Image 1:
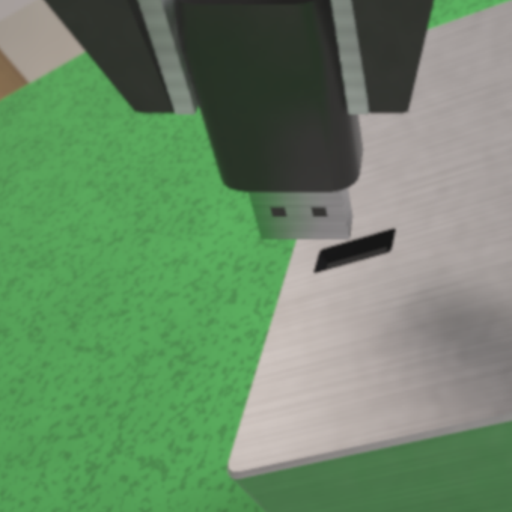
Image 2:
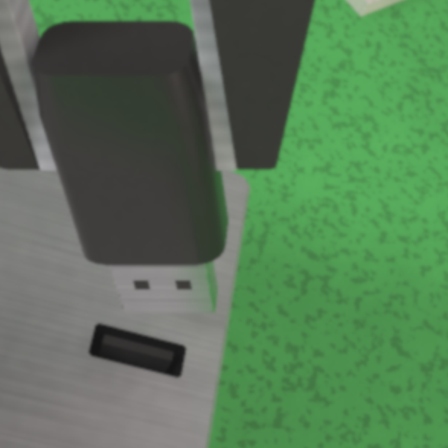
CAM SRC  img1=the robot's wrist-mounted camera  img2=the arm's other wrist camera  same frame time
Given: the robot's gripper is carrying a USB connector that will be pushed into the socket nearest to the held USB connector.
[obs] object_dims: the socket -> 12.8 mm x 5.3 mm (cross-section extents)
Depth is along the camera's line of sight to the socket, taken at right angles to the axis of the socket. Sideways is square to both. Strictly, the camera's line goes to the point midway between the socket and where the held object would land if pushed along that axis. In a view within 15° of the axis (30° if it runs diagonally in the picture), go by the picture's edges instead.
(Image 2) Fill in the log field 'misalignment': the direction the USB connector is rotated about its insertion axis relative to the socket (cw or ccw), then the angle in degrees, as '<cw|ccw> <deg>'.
ccw 2
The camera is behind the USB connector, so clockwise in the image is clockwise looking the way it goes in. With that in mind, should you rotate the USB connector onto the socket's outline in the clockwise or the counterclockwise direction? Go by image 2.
Rotate it in the clockwise direction.
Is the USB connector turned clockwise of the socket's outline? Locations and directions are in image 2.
No.
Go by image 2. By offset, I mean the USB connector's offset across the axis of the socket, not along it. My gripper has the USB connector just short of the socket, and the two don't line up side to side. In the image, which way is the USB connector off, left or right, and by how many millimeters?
Right, 1 mm
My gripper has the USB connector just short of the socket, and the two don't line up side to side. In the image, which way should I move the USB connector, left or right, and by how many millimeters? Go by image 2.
Left, 1 mm
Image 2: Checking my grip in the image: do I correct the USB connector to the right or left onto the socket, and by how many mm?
Left, 1 mm
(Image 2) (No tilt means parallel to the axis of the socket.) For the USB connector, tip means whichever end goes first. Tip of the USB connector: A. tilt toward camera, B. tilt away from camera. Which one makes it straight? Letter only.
B
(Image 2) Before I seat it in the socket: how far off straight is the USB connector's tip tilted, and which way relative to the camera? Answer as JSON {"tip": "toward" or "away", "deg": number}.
{"tip": "toward", "deg": 2}
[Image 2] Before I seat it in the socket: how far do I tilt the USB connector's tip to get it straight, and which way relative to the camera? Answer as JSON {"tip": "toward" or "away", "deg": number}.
{"tip": "away", "deg": 2}
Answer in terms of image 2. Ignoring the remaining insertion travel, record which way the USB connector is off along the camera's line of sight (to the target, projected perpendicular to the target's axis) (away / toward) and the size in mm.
Away, 4 mm
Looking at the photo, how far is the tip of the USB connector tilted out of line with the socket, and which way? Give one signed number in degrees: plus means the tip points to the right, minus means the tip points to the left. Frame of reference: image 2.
24°
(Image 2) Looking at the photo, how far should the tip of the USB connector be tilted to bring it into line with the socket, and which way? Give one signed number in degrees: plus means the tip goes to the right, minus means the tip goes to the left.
-24°
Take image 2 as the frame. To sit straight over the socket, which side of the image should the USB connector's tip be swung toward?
Left
